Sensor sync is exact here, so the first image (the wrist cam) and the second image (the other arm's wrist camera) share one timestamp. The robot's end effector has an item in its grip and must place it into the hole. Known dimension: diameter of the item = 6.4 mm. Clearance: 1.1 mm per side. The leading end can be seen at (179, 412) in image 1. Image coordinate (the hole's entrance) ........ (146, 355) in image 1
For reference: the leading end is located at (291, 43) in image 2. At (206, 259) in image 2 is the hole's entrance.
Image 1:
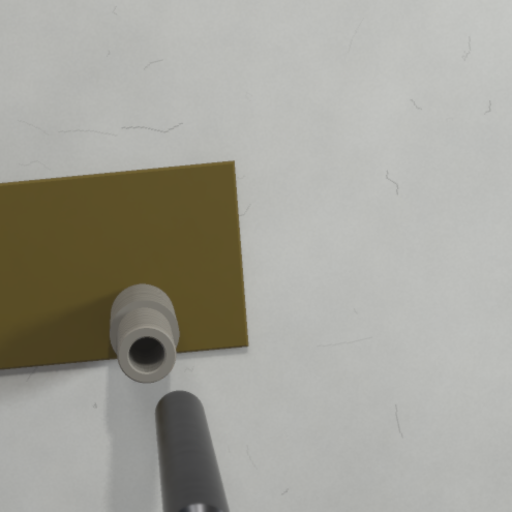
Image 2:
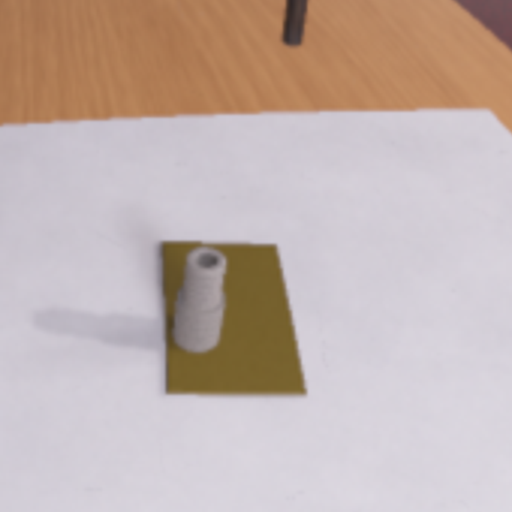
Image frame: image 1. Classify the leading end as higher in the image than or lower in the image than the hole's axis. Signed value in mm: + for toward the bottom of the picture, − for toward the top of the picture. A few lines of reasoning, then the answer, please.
Leading end at (179, 412), hole at (146, 355)
Gap along the axis ≈ 87.2 mm
Pushed straight in, it lands at (153, 279)
Its miss has a component of 75.9 px toward the top of the picture
Scale that way ≈ 4.14 px/mm
Offset = 75.9 / 4.14 = 18.3 mm
Answer: -18.3
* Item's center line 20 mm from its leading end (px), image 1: (190, 480)
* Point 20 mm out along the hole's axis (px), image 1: (149, 382)
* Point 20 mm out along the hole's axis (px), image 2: (211, 215)
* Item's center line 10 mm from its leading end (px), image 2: (295, 12)
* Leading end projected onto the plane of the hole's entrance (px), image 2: (256, 266)
